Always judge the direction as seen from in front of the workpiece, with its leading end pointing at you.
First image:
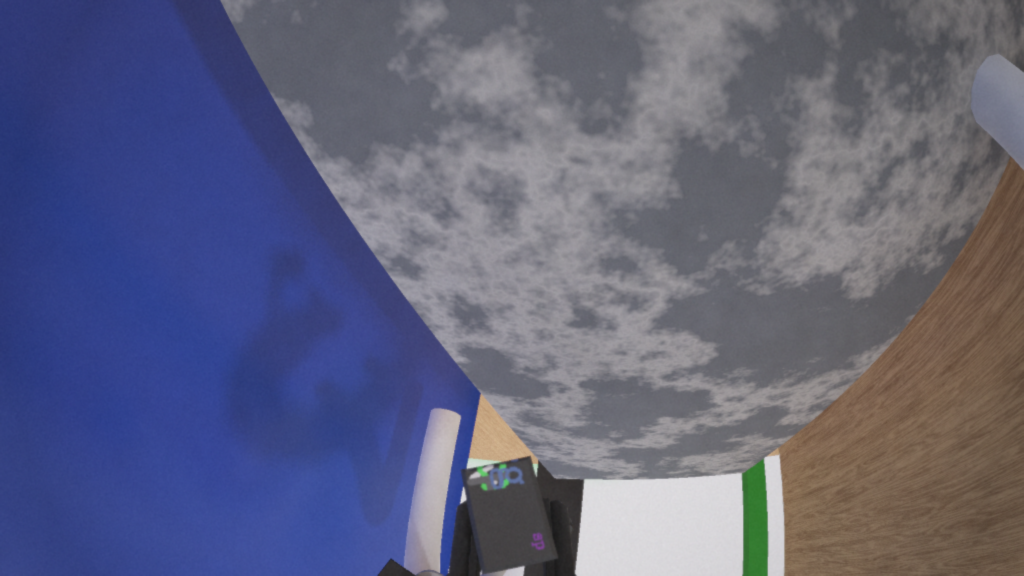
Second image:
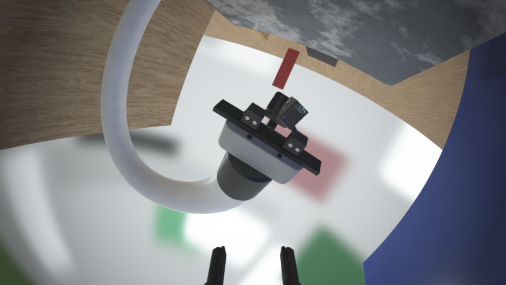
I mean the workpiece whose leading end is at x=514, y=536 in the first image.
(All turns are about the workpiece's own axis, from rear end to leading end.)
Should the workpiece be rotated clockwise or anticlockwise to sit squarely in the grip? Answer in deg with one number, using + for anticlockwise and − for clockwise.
13

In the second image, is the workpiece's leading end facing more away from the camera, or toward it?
toward
